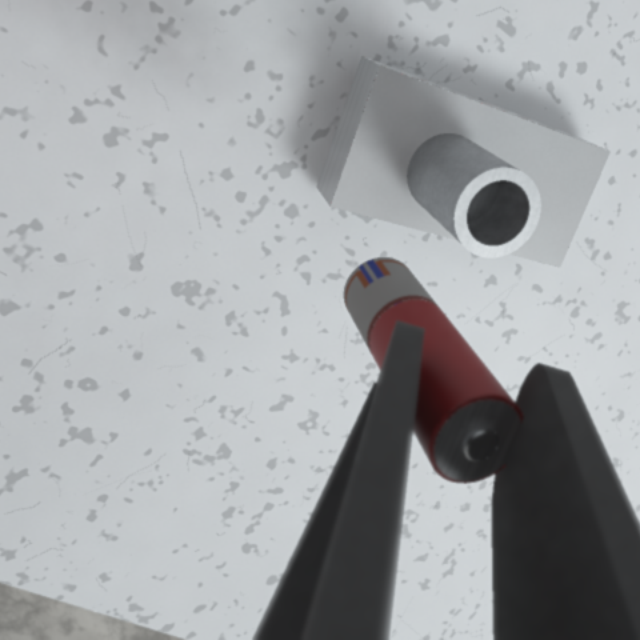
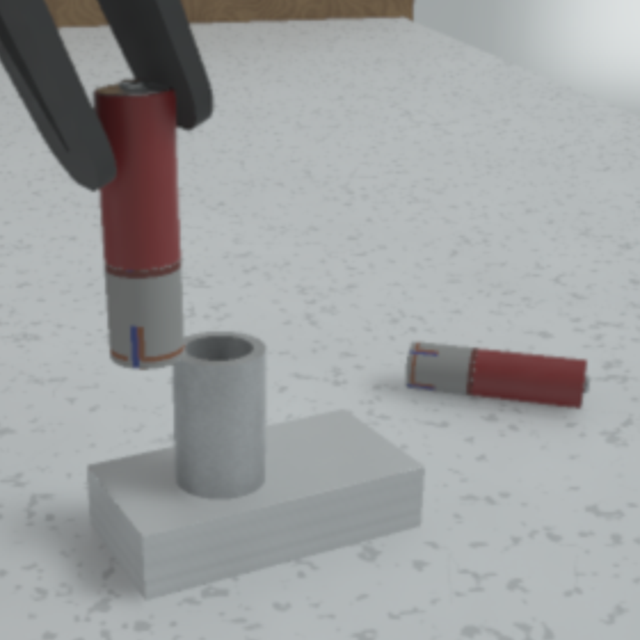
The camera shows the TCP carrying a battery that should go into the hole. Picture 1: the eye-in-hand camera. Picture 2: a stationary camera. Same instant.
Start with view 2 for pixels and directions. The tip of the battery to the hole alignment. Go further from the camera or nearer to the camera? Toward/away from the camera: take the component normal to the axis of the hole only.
Further
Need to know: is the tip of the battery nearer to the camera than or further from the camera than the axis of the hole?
Nearer
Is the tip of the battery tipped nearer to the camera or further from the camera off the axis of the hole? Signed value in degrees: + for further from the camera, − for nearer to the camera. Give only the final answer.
0
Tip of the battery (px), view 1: (379, 290)
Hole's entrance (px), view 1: (498, 213)
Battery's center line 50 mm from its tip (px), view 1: (478, 441)
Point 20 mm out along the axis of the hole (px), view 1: (542, 247)
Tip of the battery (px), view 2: (147, 356)
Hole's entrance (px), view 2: (218, 348)
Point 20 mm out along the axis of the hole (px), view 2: (217, 259)
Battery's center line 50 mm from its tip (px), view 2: (133, 88)
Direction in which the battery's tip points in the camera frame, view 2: [0.03, 0.91, 0.41]
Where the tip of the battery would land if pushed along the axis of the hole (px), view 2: (149, 401)
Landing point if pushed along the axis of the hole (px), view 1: (366, 271)
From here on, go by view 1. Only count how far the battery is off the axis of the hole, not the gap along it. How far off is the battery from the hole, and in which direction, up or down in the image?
9 mm down
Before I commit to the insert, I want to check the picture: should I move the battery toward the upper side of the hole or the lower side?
Move it toward the upper side in the picture.
